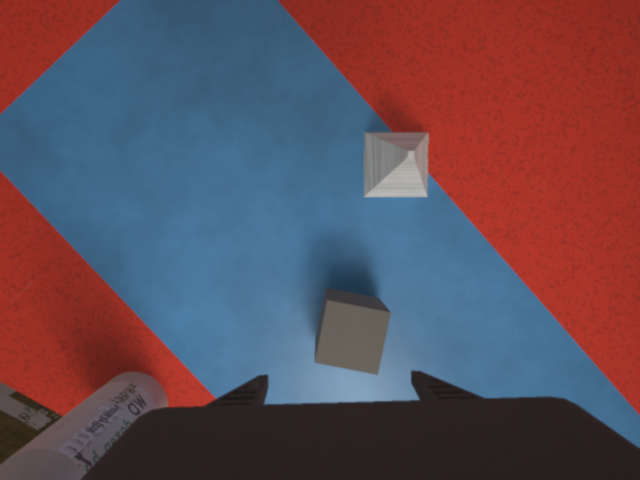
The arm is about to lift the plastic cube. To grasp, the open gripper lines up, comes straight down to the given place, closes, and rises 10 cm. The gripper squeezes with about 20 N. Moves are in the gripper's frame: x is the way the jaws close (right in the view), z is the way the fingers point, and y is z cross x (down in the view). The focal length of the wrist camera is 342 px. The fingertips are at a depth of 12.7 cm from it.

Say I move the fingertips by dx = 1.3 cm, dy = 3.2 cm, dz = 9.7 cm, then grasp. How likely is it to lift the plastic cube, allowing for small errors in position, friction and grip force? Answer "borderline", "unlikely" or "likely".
unlikely

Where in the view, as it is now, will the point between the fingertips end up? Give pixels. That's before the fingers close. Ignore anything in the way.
(351, 358)

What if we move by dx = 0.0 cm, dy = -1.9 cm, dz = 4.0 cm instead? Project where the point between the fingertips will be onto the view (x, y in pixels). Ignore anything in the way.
(333, 302)

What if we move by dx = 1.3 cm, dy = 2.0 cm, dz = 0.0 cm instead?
(375, 430)

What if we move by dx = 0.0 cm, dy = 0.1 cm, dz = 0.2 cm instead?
(339, 378)

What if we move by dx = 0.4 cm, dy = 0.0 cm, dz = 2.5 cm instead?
(344, 352)

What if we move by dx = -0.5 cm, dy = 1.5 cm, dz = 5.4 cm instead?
(324, 359)

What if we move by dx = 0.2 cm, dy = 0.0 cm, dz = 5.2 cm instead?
(336, 333)

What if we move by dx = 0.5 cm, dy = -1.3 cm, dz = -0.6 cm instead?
(353, 351)

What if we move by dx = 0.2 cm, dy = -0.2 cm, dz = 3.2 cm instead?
(338, 342)
